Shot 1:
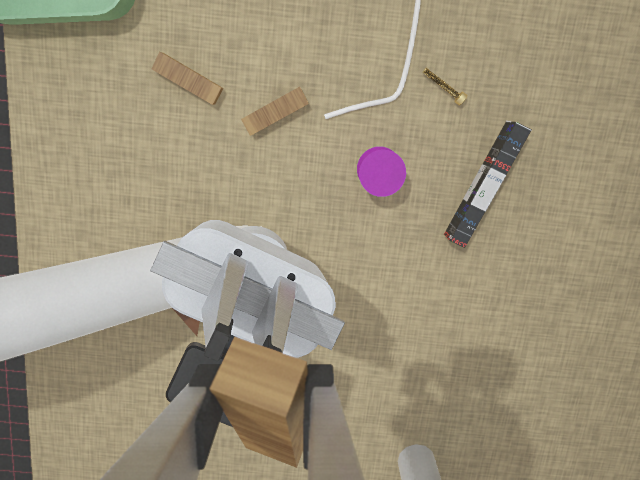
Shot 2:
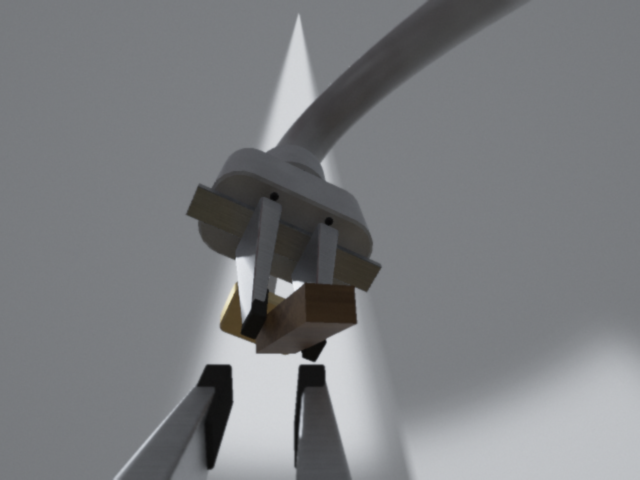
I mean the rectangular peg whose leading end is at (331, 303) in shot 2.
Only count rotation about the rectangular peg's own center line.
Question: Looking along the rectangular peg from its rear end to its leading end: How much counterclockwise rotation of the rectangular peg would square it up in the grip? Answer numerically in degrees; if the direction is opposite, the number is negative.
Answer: 20
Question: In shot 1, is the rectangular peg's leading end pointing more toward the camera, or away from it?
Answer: away
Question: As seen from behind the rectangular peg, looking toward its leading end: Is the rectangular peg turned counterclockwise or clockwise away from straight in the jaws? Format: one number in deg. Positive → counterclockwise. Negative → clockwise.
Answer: -20
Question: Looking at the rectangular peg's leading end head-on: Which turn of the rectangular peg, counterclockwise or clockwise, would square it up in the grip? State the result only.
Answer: clockwise
